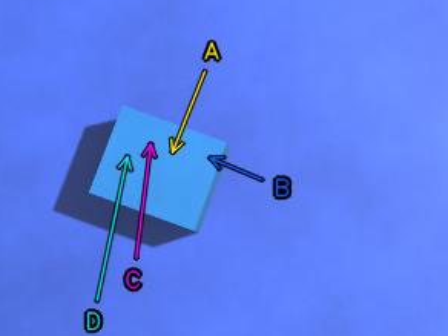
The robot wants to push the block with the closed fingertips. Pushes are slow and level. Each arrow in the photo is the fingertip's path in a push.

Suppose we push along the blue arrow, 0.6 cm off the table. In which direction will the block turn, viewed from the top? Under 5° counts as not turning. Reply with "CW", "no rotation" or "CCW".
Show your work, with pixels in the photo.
The push goes from (262, 179) to (210, 158).
In the photo, it goes mostly left.
The center of mass is at (162, 170).
The push's line passes above the center of mass.
Pushing left, above the center of mass, turns it counterclockwise.
Answer: CCW
